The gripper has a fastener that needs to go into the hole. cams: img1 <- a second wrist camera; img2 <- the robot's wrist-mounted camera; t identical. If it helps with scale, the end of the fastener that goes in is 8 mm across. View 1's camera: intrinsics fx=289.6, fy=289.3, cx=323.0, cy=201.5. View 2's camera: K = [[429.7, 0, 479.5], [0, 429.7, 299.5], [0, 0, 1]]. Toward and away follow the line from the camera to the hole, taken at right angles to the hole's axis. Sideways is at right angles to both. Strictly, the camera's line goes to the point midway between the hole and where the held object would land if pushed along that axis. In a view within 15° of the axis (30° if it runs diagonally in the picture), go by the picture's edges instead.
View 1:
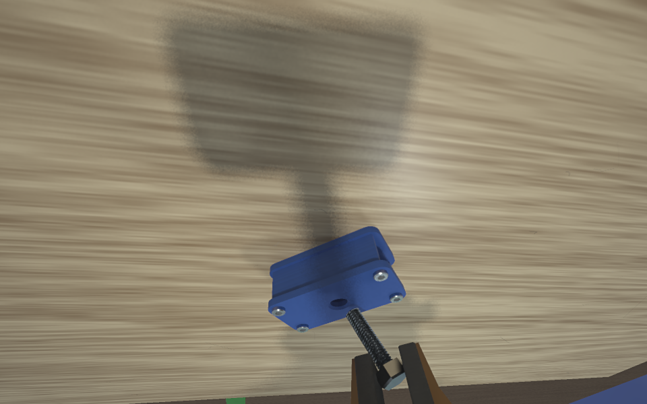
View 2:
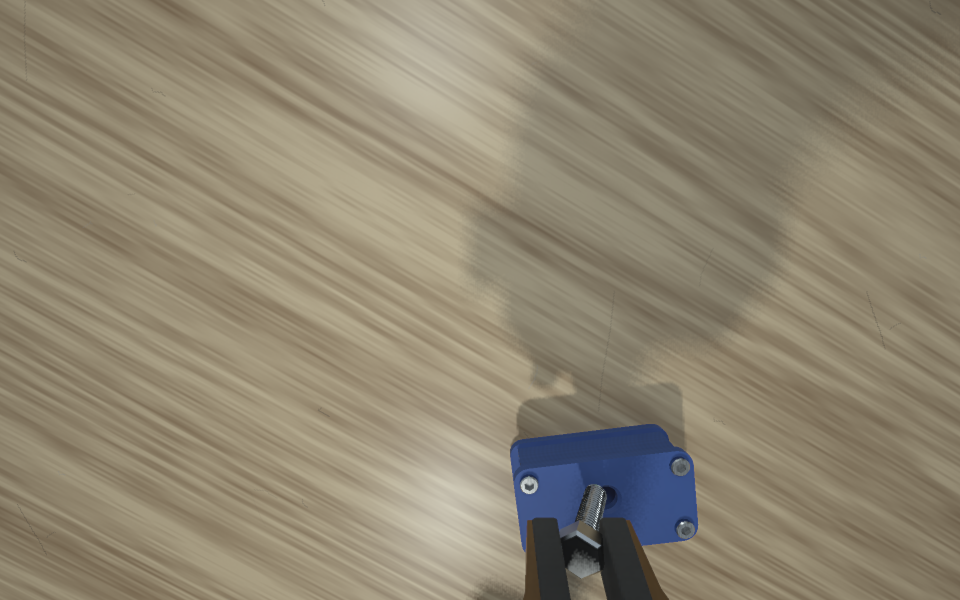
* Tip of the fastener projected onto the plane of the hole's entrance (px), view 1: (350, 305)

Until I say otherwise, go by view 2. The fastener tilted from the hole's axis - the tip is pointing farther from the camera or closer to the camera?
Farther

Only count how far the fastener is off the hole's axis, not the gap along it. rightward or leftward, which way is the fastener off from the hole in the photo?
leftward

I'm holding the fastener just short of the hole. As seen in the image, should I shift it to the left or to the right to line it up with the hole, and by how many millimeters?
To the right, 2.6 mm
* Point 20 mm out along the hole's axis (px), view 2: (624, 535)
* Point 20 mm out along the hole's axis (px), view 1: (345, 344)
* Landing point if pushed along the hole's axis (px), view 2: (592, 488)

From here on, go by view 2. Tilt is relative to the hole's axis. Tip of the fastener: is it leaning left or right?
Right.

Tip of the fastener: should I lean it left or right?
Left.
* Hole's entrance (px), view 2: (606, 499)
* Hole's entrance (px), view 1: (339, 304)
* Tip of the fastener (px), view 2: (595, 494)
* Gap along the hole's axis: 3.8 mm

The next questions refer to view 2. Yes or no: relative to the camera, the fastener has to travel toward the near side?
No
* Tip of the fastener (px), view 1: (352, 312)
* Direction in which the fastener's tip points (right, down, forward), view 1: [-0.45, -0.53, 0.71]
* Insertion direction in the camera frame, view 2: [0.01, -0.12, 0.99]

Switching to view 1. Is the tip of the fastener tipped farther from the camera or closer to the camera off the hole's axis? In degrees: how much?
3° farther
